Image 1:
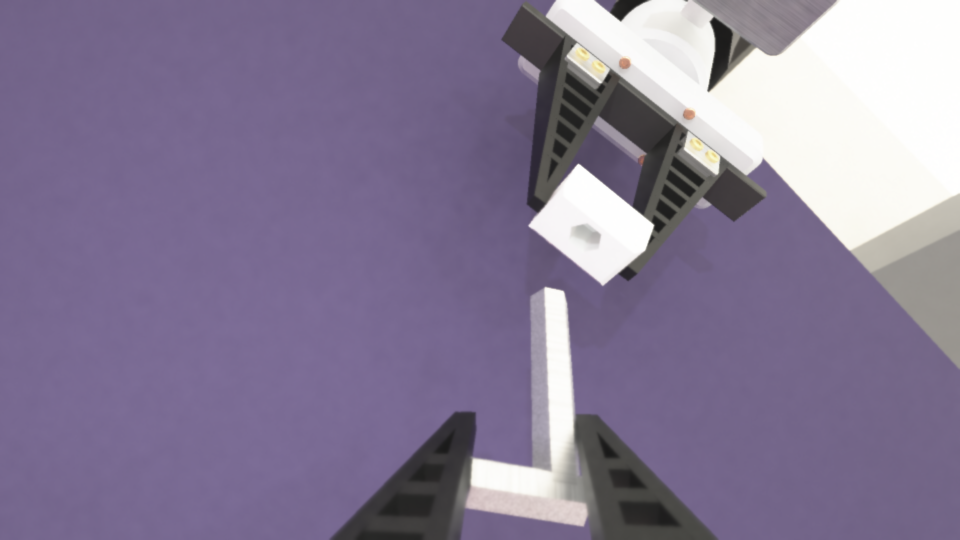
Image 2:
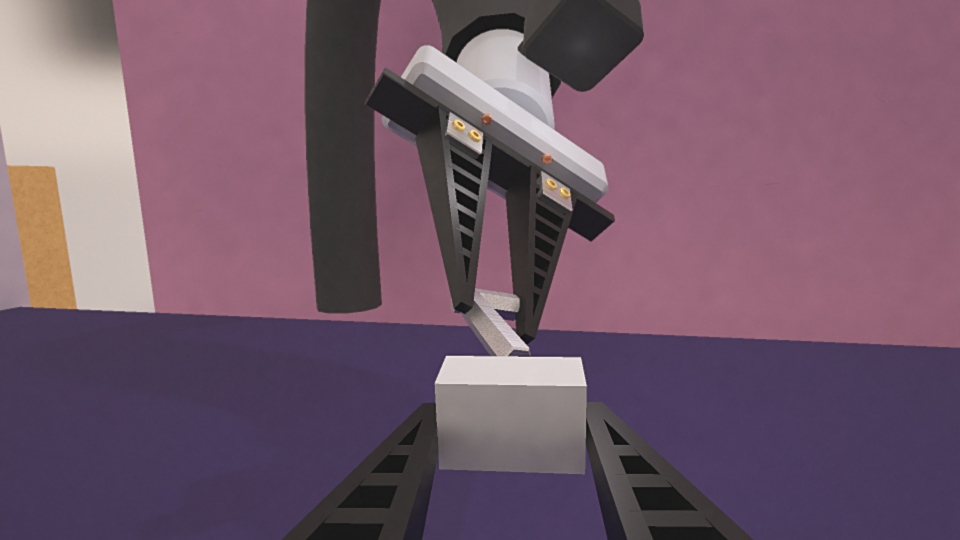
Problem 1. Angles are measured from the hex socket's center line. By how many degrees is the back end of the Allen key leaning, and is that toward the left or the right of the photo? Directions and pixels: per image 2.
22.1°, toward the left.
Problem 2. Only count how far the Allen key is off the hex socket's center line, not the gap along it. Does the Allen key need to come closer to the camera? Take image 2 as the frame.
Yes.
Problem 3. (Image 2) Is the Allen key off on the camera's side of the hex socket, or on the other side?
the other side
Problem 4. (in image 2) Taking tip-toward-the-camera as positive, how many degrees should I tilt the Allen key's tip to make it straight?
1.6 degrees
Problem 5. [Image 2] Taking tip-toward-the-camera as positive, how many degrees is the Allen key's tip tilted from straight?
-1.6 degrees
